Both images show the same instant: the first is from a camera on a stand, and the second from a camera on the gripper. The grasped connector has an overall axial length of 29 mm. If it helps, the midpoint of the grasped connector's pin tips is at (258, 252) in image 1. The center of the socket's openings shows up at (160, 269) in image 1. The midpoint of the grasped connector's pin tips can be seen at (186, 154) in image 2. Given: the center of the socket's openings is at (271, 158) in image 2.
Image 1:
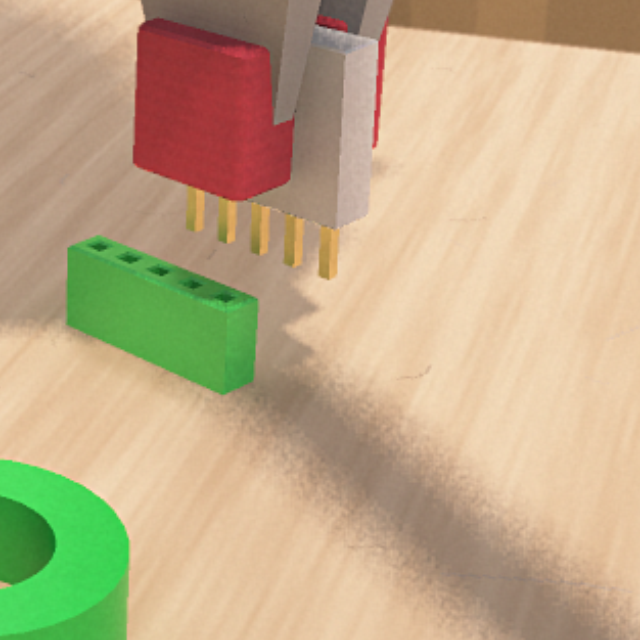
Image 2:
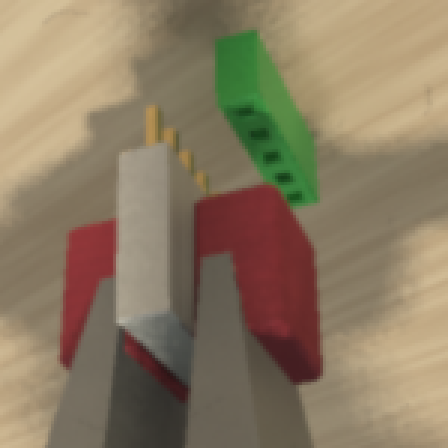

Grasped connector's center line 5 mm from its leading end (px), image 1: (260, 214)
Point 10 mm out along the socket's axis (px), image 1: (163, 195)
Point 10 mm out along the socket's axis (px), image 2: (274, 221)
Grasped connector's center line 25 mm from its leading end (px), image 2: (190, 329)
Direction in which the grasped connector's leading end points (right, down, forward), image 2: [-0.02, -0.87, 0.49]
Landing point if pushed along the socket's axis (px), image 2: (186, 140)
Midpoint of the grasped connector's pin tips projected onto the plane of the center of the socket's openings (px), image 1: (257, 269)
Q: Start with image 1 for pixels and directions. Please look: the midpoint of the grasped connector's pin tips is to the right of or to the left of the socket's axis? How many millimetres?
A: Right, 12 mm
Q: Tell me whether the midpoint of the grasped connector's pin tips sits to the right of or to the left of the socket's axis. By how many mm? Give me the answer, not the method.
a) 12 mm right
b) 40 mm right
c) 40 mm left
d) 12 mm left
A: a
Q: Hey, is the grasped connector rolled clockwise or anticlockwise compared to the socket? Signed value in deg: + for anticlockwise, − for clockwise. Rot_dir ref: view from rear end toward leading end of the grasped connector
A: 0.0
